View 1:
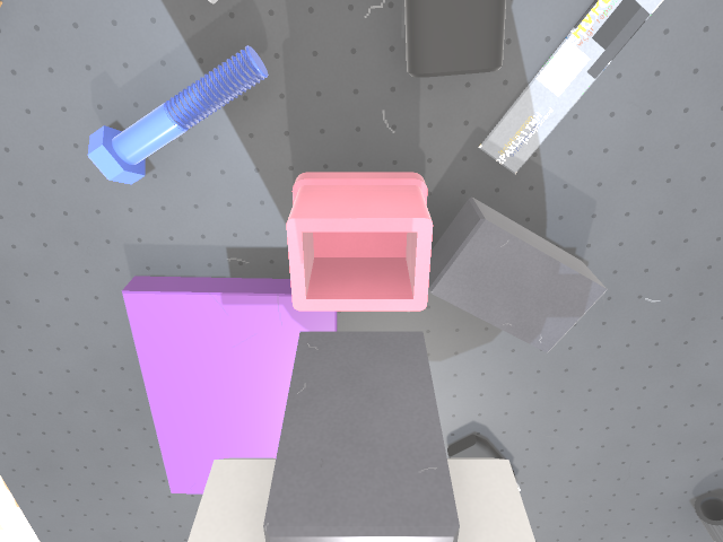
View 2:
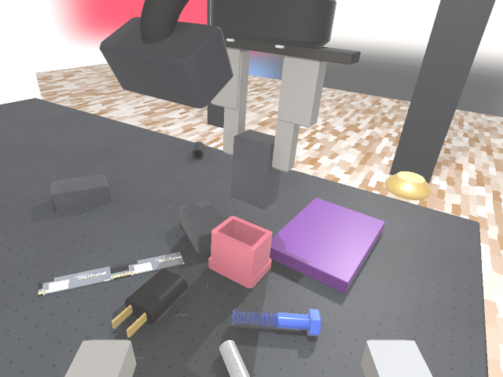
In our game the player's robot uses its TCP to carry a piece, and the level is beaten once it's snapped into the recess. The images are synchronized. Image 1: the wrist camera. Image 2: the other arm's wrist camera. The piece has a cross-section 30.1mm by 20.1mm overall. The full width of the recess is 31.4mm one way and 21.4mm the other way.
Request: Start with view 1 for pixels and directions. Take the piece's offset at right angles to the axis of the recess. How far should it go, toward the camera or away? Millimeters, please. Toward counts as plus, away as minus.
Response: +16 mm
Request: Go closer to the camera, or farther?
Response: Closer.
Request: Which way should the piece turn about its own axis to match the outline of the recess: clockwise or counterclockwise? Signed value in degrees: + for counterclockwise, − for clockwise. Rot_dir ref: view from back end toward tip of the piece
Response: 0
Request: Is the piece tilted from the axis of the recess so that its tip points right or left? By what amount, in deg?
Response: 0 degrees
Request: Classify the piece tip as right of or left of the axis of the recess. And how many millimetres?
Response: Right, 1 mm
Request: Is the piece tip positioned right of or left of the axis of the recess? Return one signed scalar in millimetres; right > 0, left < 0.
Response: 1
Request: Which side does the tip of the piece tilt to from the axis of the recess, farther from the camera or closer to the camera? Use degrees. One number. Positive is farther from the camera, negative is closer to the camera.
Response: -1
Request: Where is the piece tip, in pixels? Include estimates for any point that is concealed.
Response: [361, 360]
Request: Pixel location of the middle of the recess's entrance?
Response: [359, 266]
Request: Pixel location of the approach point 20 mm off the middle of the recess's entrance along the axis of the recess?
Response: [359, 305]
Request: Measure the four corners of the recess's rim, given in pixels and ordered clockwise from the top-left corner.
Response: [301, 232], [417, 232], [413, 299], [306, 299]
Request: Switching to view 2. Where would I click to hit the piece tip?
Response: [254, 199]
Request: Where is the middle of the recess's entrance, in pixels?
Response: [242, 231]
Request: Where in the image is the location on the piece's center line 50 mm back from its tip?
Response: [259, 138]
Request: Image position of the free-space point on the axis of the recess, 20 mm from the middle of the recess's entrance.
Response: [243, 210]
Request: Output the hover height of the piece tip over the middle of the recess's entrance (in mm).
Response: 22 mm
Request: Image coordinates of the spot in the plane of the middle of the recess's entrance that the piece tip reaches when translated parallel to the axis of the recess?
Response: [252, 222]
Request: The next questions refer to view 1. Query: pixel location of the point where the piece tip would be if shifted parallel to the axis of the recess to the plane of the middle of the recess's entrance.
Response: [361, 313]
